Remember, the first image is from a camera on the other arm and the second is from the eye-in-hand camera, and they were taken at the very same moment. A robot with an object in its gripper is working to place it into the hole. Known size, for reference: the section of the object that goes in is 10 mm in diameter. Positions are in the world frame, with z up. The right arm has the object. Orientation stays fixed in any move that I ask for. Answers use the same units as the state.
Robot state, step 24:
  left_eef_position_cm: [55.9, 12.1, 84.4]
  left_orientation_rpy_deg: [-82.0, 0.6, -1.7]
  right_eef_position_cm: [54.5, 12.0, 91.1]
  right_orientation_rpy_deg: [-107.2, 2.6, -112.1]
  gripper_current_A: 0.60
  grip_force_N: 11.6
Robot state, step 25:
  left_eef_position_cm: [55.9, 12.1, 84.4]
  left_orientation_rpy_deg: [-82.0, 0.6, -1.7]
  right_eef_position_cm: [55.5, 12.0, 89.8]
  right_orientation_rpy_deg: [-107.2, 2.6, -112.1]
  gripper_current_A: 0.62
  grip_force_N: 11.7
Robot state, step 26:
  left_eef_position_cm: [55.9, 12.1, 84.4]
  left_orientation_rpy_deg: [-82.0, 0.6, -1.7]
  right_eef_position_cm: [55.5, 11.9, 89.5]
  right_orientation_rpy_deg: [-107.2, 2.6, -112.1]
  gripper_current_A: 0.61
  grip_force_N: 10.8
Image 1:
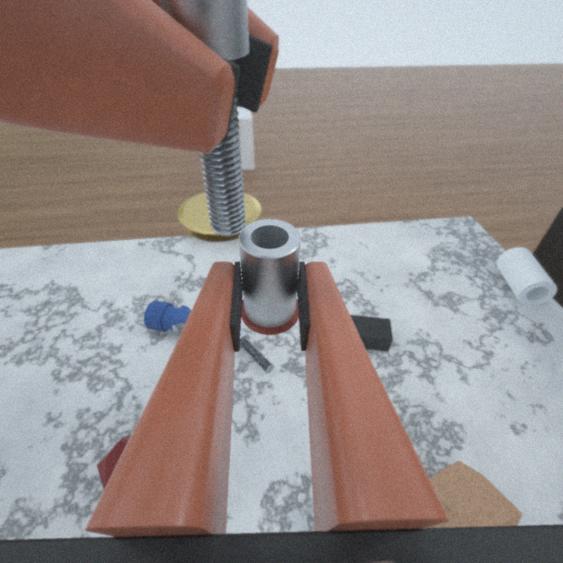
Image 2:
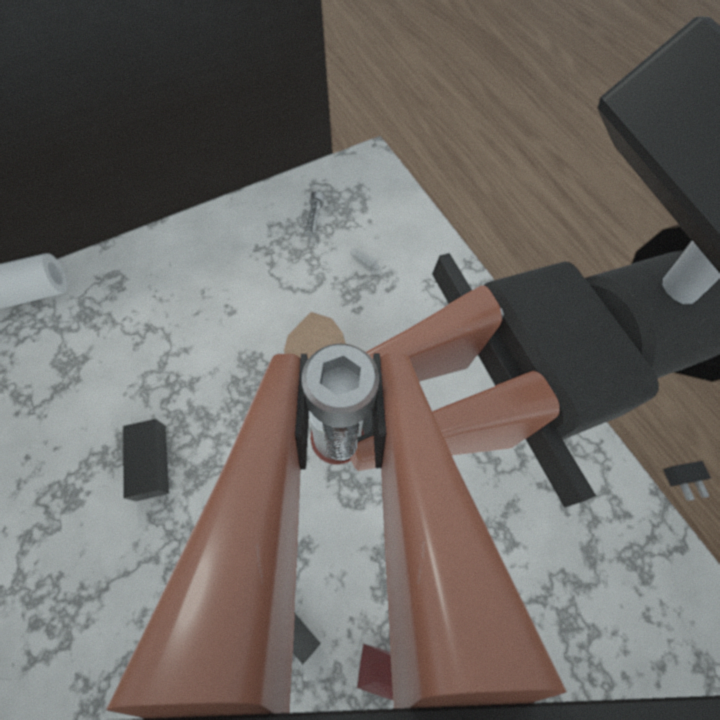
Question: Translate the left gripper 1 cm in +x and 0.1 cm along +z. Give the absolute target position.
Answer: [56.9, 12.1, 84.5]

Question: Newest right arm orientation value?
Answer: [-107.2, 2.6, -112.1]
